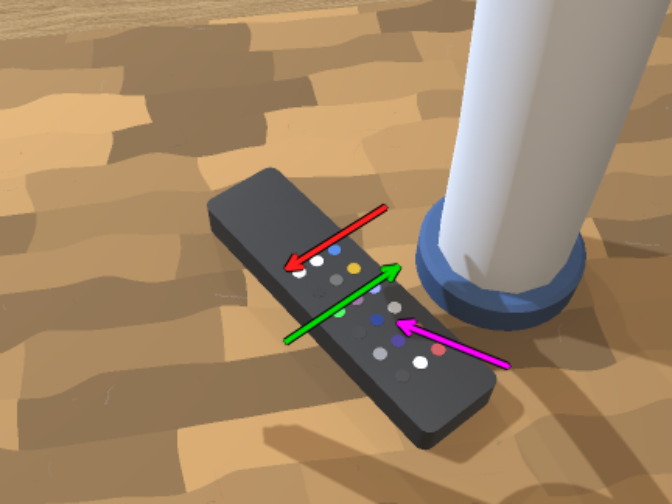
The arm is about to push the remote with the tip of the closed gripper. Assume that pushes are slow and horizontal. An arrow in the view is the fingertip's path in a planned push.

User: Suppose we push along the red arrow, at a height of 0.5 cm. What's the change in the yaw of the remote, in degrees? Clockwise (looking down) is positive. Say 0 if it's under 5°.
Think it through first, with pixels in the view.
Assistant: The push goes from (384, 207) to (287, 268).
In the view, it goes mostly left.
The center of mass is at (340, 295). Projected to the push's height, it's at (340, 300).
The push's line passes above the center of mass.
Pushing left, above the center of mass, turns it counterclockwise.
Answer: -23
